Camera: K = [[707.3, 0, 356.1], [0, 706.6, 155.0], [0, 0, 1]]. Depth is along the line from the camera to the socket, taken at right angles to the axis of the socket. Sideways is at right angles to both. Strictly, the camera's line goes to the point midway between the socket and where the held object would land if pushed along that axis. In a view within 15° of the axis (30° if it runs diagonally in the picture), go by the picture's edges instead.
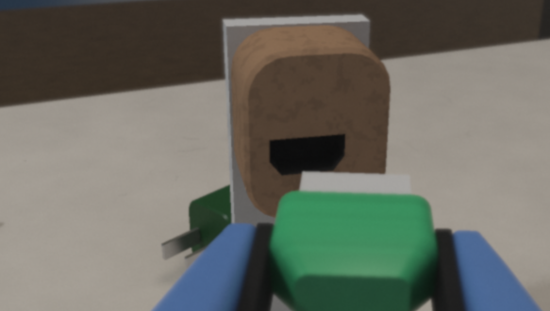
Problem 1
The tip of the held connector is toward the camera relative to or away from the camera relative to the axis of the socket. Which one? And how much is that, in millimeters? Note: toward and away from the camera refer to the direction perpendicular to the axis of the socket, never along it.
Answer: toward, 13.1 mm

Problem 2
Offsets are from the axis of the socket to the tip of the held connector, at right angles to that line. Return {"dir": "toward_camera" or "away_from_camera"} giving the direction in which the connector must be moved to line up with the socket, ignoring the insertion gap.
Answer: {"dir": "away_from_camera"}

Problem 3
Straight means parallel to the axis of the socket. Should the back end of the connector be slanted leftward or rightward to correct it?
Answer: It should be slanted rightward.

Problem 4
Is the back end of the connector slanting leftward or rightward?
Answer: It slants leftward.
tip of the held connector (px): [355, 195]
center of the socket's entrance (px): [307, 155]
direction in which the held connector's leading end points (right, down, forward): [0.02, -0.48, 0.88]
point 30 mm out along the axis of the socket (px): [343, 220]
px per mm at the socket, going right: 4.5
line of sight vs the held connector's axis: 32 deg
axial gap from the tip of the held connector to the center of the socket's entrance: 45.0 mm
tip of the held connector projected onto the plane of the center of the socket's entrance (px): [296, 99]
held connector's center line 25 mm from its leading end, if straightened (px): [410, 284]
